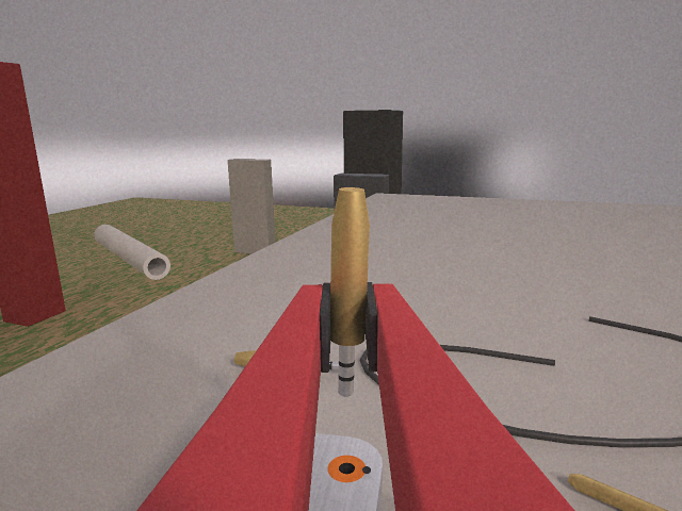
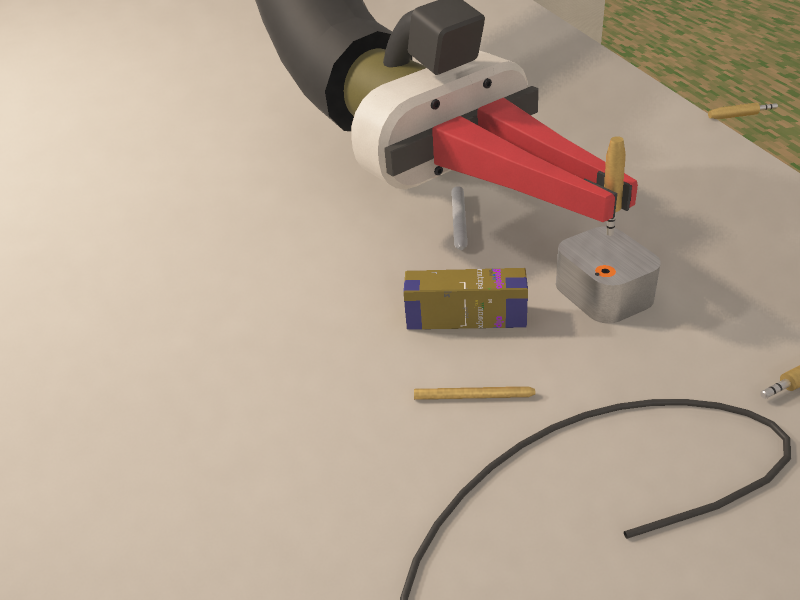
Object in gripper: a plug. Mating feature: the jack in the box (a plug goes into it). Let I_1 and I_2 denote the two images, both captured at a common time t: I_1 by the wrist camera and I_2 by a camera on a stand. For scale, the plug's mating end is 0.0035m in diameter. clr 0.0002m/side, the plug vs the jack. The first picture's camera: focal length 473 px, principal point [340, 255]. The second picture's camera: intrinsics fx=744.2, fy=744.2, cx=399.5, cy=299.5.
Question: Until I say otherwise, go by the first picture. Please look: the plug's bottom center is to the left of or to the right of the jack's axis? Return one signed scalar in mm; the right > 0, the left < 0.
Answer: -0.1
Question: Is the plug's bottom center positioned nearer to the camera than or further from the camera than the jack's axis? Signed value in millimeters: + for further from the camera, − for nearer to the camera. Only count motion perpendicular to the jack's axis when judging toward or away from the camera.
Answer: 0.0
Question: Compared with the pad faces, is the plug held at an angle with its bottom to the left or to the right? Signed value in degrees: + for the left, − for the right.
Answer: 2.1
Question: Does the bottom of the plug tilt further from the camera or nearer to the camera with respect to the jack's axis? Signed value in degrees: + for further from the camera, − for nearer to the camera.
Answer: 1.0
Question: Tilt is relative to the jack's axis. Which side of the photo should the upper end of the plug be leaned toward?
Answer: The left.
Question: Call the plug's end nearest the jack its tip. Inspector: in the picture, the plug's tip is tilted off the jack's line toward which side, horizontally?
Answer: Left
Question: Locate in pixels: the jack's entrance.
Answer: [346, 468]
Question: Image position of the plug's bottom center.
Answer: [345, 393]
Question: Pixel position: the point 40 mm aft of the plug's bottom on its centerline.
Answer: [350, 220]
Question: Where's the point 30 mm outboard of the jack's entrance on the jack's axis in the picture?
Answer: [345, 354]
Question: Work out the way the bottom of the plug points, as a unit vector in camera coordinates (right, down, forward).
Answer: [-0.02, 0.96, 0.29]
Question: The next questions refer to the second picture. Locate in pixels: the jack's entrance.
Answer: [605, 271]
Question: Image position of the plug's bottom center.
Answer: [609, 234]
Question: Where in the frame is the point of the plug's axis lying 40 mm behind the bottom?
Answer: [616, 153]
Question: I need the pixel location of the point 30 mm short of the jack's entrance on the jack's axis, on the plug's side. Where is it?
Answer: [612, 215]
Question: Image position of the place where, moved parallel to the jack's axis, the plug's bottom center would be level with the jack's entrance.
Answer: [605, 271]
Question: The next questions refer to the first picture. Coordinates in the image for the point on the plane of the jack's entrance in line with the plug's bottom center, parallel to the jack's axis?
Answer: [346, 468]
